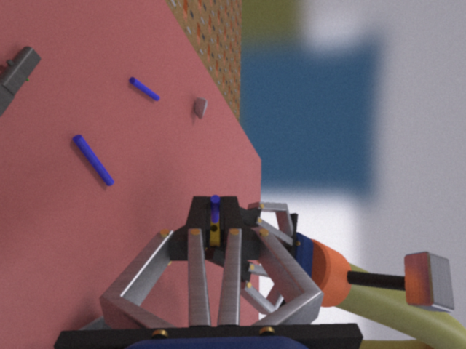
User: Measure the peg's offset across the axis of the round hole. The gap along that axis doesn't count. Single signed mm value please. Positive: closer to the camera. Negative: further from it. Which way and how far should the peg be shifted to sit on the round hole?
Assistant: -2
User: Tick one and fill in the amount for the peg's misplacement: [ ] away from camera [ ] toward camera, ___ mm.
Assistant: Toward camera, 2 mm
